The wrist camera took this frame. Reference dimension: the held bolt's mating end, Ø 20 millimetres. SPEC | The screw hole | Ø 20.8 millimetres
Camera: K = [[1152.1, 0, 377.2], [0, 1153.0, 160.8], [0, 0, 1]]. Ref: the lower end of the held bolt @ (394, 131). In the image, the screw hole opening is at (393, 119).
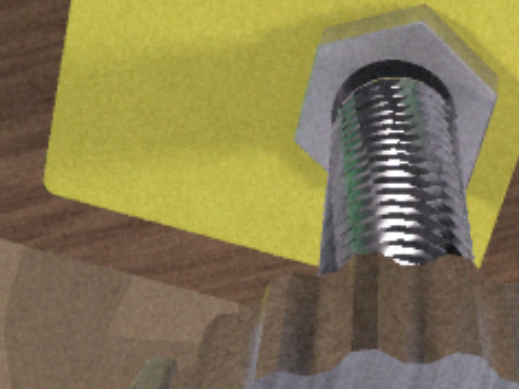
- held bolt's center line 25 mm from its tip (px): (395, 209)
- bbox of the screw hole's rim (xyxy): [331, 60, 456, 176]
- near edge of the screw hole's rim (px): (404, 60)
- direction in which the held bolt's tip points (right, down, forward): [0.01, -0.45, 0.89]
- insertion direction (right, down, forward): [0.08, -0.41, 0.91]
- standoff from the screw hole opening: 8.9 mm
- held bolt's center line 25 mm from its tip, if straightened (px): (382, 201)
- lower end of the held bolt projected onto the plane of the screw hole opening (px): (398, 110)
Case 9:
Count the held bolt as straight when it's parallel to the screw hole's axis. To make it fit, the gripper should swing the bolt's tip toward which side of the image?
Right
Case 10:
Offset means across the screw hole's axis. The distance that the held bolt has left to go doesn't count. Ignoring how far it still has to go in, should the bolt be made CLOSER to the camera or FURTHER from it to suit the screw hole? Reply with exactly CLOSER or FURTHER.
FURTHER
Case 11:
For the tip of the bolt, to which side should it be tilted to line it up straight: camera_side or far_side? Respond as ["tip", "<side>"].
["tip", "far_side"]
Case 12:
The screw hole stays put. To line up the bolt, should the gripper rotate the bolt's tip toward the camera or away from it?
Rotate the tip 2° away from the camera.
